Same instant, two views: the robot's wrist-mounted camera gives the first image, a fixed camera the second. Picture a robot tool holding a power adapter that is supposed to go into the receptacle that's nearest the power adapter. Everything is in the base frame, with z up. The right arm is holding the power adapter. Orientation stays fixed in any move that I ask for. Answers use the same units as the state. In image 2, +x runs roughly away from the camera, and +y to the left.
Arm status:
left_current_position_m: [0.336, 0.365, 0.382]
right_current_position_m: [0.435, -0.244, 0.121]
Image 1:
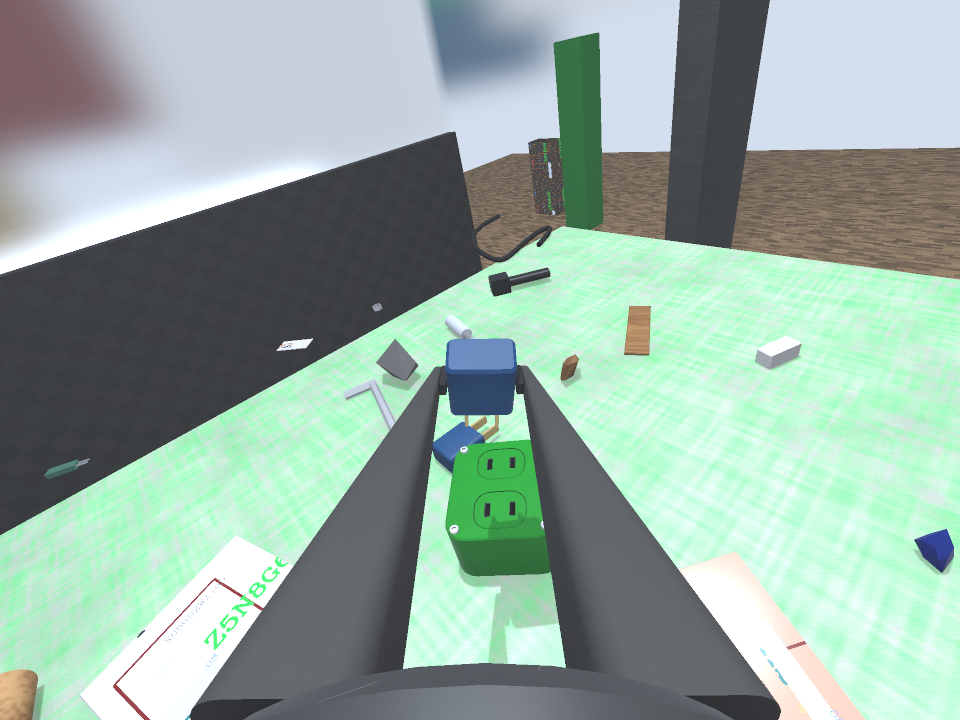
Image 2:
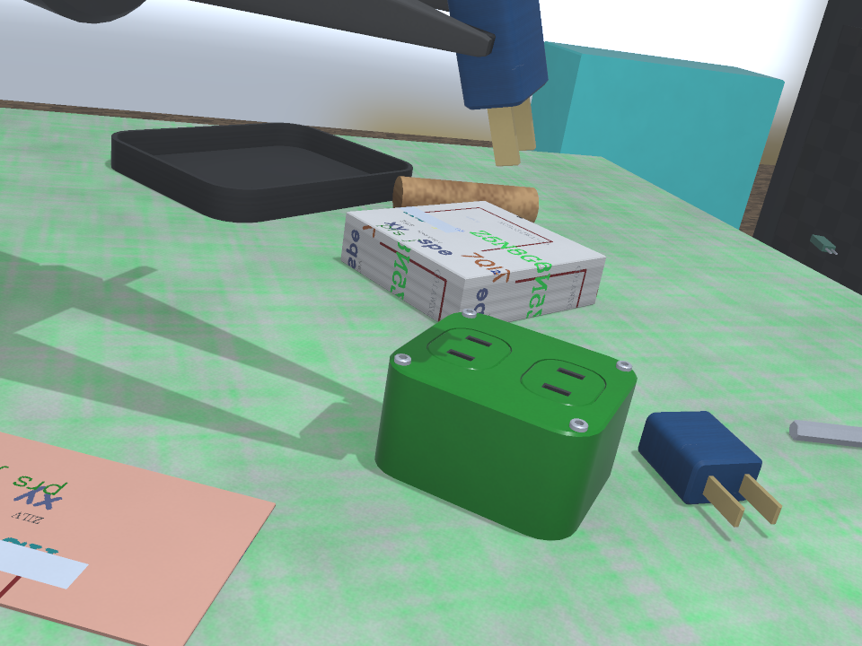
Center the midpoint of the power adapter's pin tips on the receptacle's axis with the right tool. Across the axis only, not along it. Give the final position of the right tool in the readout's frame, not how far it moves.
[0.438, -0.242, 0.121]

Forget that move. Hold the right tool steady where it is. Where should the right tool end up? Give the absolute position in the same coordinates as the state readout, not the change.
[0.435, -0.244, 0.121]
